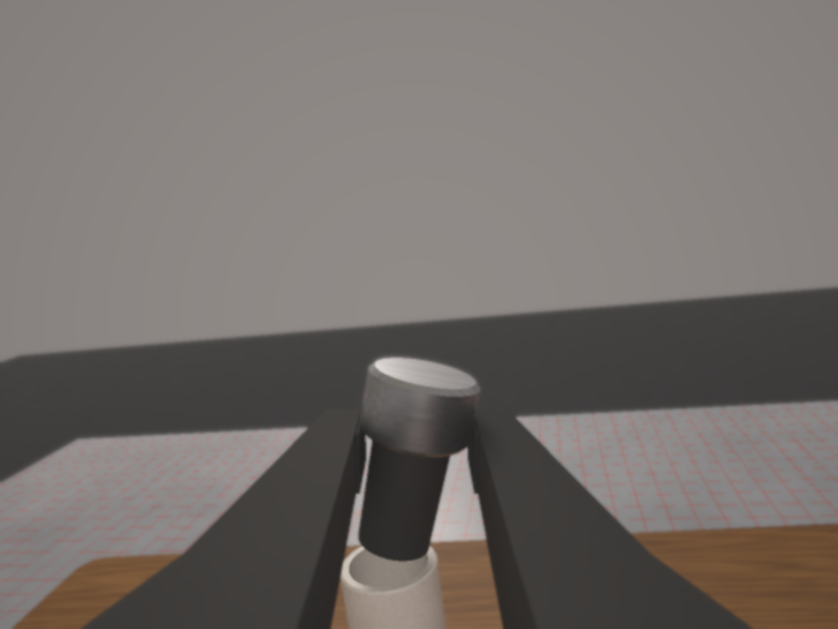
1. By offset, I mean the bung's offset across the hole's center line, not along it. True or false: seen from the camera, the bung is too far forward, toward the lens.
False

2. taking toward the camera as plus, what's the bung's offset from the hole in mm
-1.9 mm

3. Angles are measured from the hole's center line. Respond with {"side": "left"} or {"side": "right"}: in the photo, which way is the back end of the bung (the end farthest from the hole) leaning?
{"side": "right"}

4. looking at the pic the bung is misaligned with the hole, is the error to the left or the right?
to the right

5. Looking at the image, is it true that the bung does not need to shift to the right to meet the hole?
Yes

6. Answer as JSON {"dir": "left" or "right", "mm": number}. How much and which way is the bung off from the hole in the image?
{"dir": "right", "mm": 1.6}
